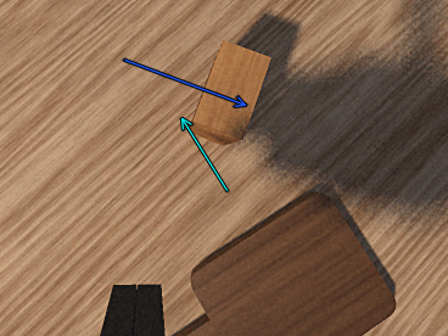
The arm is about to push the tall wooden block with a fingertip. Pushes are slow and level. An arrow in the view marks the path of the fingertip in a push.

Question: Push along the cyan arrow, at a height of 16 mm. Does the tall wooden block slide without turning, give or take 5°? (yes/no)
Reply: no
